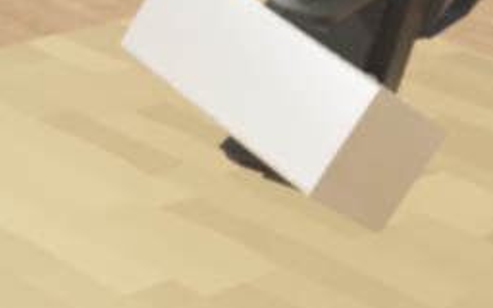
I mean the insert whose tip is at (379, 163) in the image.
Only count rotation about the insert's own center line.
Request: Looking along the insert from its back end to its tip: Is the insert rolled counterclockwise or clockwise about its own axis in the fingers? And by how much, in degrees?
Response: counterclockwise, 22°
